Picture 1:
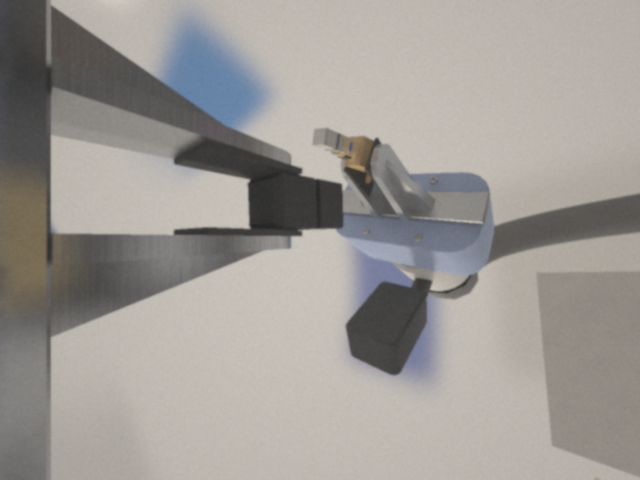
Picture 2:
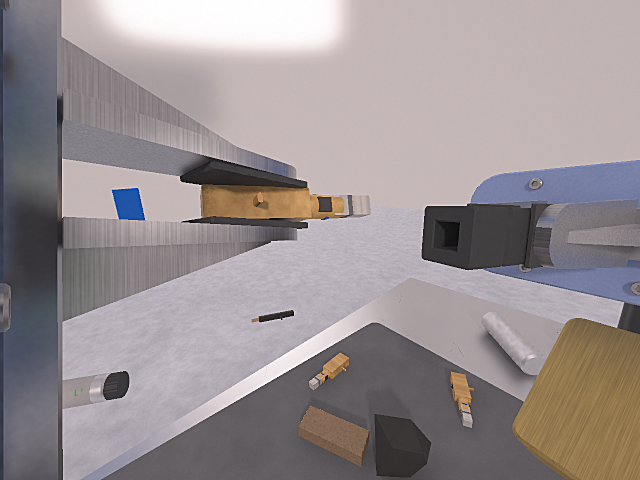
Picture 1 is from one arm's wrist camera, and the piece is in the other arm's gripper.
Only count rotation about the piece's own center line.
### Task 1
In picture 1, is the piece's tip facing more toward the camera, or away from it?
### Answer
Toward
